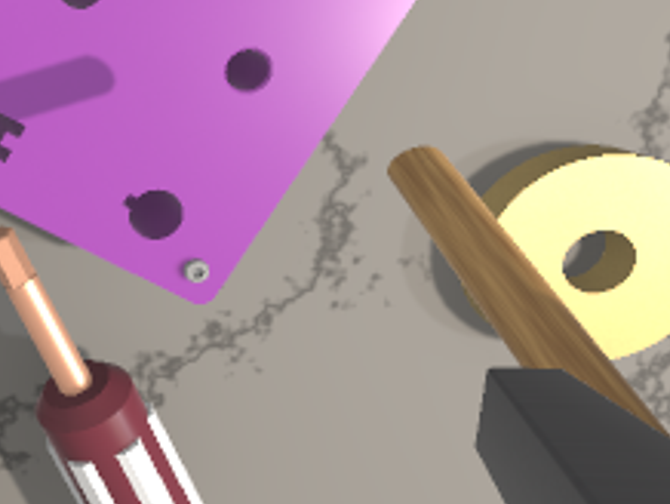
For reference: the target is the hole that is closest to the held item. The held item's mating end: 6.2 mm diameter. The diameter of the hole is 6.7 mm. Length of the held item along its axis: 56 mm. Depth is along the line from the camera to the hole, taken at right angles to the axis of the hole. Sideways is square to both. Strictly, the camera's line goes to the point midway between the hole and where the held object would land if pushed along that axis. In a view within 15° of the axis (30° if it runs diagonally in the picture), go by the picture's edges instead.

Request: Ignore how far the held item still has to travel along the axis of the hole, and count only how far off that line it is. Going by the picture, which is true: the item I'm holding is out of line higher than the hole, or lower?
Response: lower
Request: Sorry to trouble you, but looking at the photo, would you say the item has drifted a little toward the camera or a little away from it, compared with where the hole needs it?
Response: away
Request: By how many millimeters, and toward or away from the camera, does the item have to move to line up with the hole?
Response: 8.1 mm toward the camera.
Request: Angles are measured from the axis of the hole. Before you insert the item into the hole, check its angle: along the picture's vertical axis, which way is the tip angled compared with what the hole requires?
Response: Up
